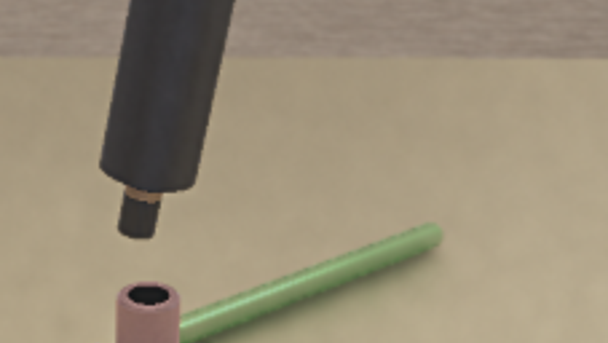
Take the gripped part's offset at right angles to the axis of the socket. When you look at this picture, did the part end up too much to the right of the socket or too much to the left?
left
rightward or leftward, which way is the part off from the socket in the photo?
leftward
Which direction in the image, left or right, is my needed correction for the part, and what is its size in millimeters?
Right, 2 mm
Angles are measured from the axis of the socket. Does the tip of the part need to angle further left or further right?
Further right
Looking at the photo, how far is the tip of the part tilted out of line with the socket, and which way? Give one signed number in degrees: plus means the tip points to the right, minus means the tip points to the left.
-10°
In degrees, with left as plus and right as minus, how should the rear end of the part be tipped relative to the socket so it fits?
+10°
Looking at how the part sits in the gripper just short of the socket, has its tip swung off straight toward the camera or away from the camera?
Its tip has swung 2° toward the camera.
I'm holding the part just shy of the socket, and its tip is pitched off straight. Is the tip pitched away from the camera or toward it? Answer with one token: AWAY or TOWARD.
TOWARD
